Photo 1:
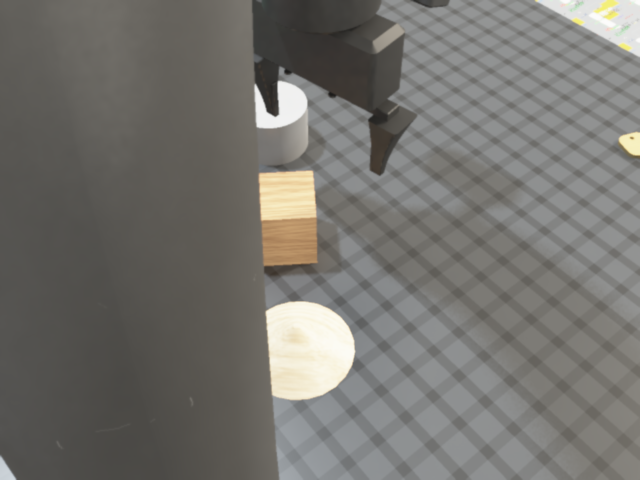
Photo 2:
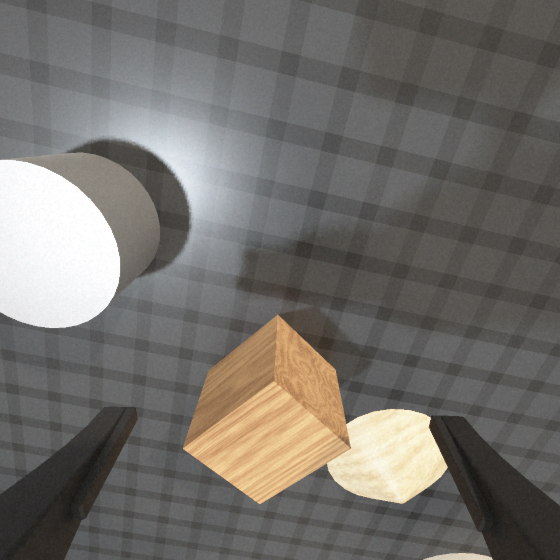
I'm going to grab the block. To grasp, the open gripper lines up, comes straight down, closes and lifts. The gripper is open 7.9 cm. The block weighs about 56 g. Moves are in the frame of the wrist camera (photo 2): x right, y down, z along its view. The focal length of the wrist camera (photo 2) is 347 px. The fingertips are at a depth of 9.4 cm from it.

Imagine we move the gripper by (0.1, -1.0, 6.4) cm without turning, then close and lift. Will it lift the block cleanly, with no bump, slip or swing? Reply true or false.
false

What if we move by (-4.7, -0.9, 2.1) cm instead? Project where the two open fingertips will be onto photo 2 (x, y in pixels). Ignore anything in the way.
(21, 362) and (258, 368)
